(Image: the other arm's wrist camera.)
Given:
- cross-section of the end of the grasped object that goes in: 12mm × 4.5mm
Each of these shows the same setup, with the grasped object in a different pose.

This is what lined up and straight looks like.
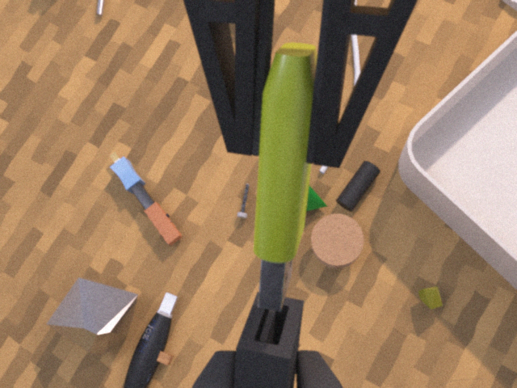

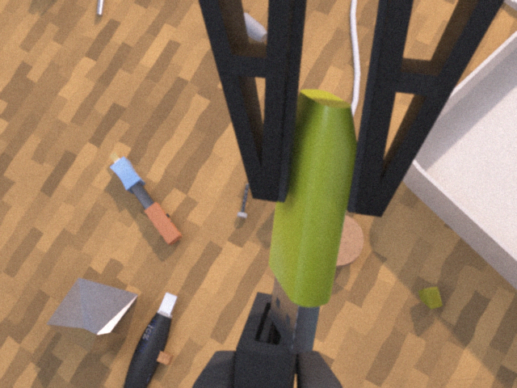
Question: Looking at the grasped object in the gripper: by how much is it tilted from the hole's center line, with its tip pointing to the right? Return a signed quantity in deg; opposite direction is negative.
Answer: -2
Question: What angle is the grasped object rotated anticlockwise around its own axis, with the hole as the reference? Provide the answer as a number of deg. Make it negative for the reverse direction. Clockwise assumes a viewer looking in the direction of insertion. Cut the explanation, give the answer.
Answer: 32
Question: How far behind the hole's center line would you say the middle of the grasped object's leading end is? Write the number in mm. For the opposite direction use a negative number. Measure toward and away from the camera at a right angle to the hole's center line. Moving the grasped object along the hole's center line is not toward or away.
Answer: -3.5
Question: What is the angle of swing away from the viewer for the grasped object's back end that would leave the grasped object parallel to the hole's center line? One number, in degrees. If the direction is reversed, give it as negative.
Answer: -2
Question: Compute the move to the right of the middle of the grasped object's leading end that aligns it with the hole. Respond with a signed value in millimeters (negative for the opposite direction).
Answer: -3.7
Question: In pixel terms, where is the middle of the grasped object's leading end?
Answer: (290, 332)
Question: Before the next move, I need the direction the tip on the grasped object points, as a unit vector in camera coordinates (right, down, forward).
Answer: [-0.09, 0.91, 0.41]
